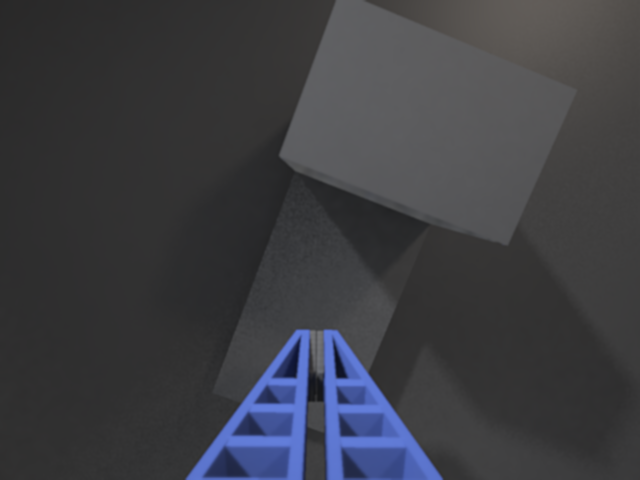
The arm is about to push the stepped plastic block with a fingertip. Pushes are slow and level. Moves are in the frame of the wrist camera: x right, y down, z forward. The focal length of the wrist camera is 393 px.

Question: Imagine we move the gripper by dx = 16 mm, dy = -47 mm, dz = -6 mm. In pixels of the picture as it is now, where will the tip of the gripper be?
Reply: (377, 167)

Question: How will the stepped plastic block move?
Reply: It slides along with almost no turn.

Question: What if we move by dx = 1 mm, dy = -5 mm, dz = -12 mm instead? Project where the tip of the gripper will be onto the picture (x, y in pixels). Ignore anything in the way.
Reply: (318, 338)
